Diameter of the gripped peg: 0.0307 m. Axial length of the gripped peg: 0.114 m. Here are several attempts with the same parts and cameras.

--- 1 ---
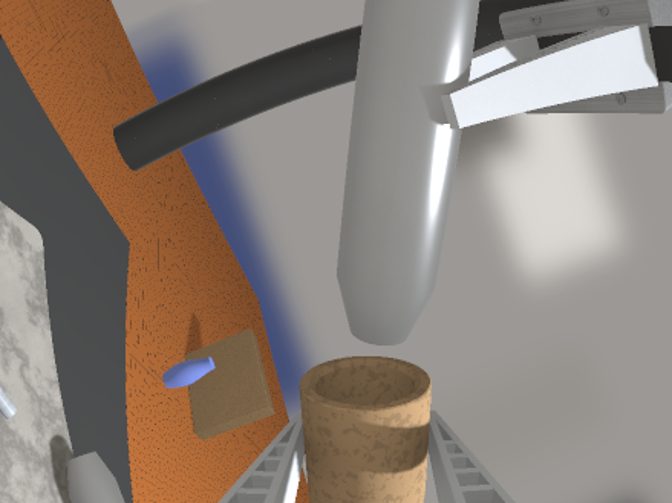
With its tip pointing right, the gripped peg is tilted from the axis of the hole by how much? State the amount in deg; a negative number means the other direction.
-7

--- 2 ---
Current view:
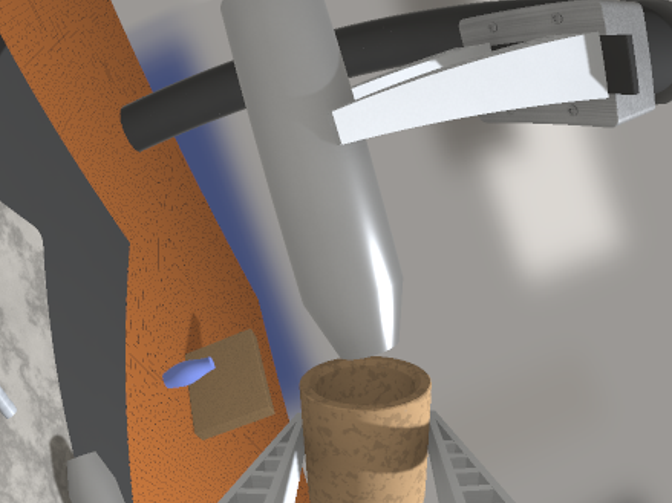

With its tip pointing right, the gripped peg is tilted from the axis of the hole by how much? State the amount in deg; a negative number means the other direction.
14

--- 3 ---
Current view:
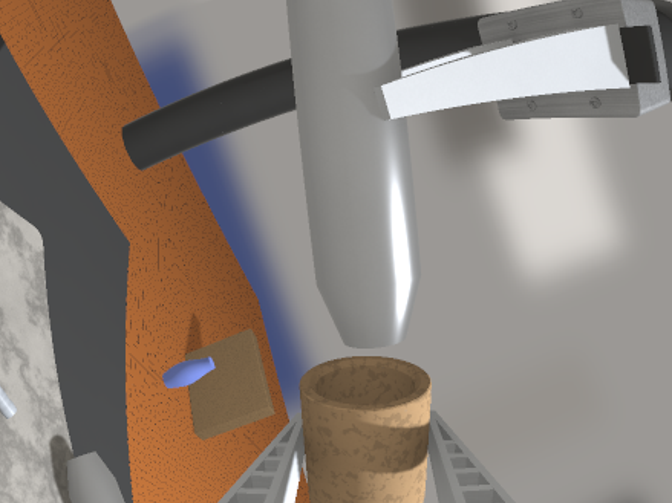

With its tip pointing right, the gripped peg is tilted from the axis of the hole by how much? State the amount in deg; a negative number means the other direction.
5

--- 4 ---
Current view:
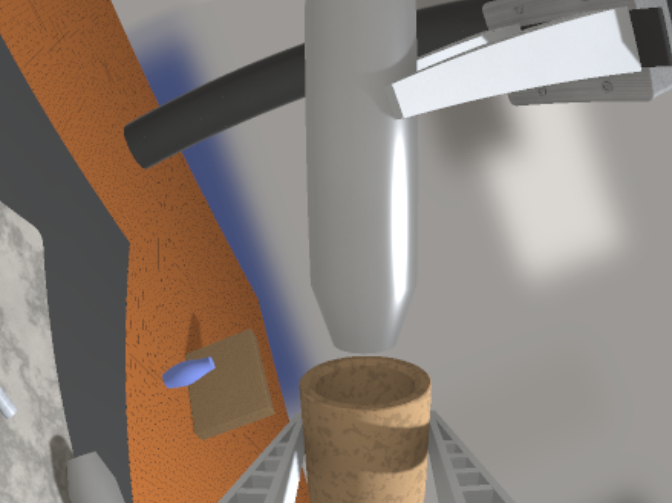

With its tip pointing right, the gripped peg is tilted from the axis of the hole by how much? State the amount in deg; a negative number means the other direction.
0

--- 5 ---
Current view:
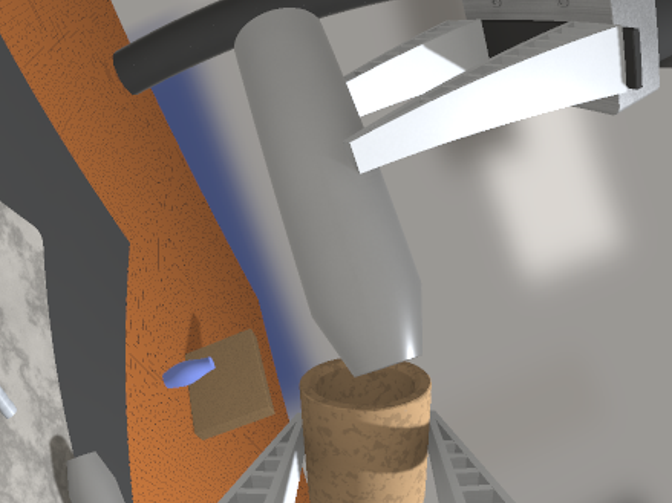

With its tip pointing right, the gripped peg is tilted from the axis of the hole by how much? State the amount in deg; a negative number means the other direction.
18
